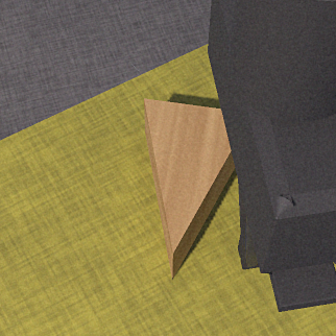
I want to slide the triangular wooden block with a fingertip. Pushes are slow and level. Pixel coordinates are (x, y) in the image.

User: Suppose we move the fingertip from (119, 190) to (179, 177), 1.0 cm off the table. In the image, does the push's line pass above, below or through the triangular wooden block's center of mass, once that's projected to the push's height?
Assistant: Through it

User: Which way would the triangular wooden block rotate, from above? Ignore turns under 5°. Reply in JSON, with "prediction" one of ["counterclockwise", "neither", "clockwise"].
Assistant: {"prediction": "neither"}
